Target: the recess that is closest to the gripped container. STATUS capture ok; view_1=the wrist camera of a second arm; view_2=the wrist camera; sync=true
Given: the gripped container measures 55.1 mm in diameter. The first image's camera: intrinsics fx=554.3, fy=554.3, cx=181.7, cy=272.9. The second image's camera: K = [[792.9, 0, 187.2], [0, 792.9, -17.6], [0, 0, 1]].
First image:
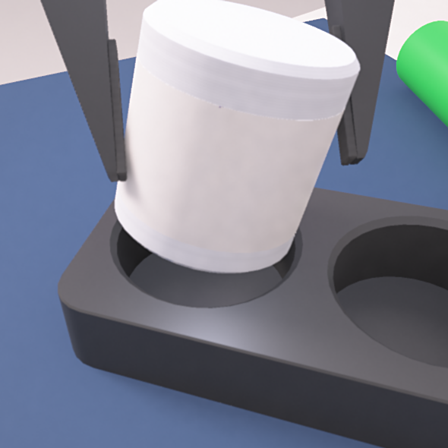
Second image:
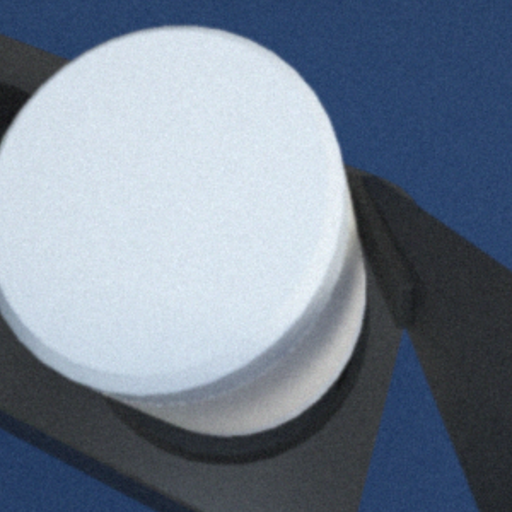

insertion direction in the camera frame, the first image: [0.02, 0.71, 0.70]
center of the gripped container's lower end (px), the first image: (202, 221)
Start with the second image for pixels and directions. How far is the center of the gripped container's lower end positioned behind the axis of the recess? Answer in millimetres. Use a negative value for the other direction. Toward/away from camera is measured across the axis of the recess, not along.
0.8
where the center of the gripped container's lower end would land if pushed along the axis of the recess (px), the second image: (226, 293)
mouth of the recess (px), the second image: (222, 297)
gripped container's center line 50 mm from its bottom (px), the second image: (163, 198)
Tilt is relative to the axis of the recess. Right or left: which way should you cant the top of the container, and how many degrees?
Right, 13 degrees
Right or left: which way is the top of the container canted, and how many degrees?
Left, 13 degrees
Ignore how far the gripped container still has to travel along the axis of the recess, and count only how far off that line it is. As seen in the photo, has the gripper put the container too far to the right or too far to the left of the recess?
It has put it too far to the right.
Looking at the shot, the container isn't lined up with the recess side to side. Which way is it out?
Right
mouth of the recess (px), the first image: (205, 236)
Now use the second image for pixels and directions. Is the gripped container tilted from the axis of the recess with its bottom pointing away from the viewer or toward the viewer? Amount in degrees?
away, 8°
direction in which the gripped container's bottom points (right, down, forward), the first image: [-0.20, 0.78, 0.59]
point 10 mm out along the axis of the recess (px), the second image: (223, 279)
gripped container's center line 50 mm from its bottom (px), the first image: (246, 58)
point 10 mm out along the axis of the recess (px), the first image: (205, 211)
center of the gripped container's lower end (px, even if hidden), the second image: (227, 281)
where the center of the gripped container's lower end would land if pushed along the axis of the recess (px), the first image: (202, 238)
